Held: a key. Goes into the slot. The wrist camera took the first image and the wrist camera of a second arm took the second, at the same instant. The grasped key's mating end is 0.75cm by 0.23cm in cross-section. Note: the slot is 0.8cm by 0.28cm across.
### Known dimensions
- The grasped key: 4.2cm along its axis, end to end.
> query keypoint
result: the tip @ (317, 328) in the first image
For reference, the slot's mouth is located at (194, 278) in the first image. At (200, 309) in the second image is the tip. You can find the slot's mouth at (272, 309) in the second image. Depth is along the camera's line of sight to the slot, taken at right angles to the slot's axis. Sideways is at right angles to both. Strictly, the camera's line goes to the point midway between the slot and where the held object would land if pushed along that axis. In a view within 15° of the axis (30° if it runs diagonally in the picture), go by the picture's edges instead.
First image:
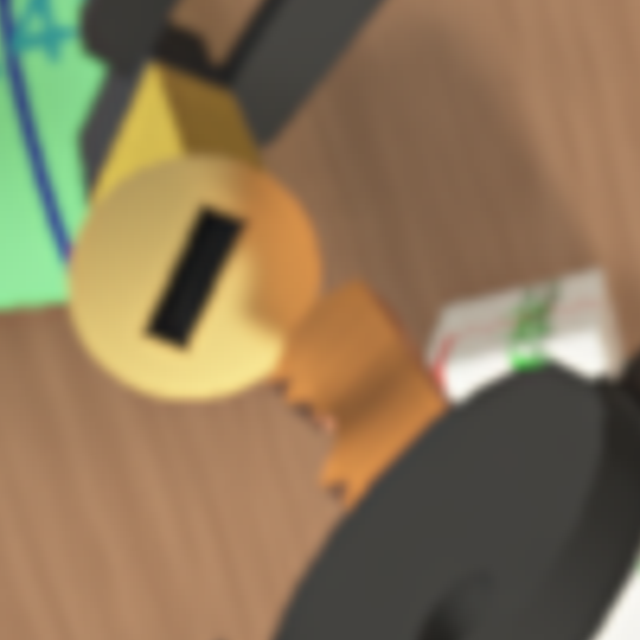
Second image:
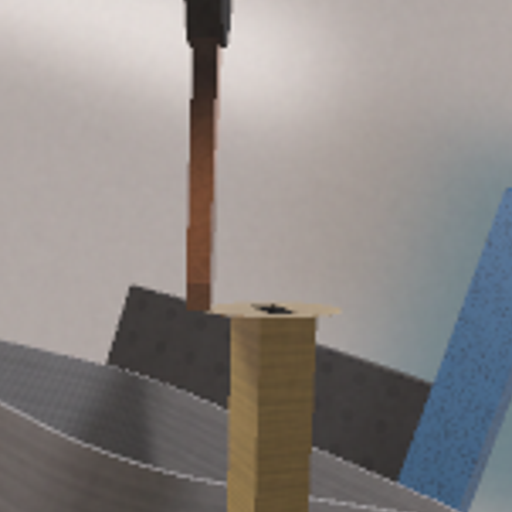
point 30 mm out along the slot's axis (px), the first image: (261, 520)
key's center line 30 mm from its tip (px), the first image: (437, 549)
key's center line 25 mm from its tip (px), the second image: (208, 31)
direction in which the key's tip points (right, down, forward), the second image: [-0.01, 0.94, 0.33]
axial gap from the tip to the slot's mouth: 0.0002 m
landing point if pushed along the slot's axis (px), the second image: (199, 311)
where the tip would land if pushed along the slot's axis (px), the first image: (317, 327)
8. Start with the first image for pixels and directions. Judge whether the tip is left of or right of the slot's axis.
right
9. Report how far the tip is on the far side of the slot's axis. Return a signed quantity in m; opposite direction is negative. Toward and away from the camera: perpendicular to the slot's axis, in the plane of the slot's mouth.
0.0051
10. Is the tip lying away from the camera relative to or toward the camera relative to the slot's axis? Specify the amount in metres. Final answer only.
away, 0.0051 m
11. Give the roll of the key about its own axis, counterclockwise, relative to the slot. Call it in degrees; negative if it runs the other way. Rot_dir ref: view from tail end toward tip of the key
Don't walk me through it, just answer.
-17
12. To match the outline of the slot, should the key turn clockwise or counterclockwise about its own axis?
counterclockwise
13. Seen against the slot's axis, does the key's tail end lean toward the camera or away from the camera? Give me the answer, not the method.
toward
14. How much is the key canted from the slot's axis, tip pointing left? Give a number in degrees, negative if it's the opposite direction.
2
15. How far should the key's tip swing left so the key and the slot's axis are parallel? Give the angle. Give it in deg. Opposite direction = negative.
-2
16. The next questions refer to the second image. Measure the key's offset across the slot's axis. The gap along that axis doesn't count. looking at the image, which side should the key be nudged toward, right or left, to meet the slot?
right
